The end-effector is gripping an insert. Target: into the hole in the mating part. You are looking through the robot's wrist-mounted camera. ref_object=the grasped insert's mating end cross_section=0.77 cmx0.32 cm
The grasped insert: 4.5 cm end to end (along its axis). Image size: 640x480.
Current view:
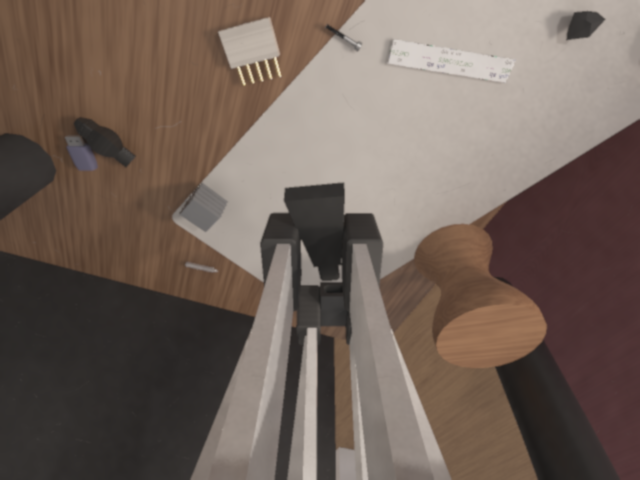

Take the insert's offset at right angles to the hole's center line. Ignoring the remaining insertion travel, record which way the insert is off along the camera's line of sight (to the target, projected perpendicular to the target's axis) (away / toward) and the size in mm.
Toward, 7.7 mm
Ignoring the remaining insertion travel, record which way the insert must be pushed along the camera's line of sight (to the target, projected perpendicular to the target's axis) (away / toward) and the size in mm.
Away, 7.7 mm
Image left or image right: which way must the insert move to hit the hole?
Image right
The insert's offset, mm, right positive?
-1.9 mm
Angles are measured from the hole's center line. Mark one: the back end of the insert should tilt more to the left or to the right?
right
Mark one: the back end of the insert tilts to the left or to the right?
left
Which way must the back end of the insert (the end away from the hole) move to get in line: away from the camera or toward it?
Away from the camera
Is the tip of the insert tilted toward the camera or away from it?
away
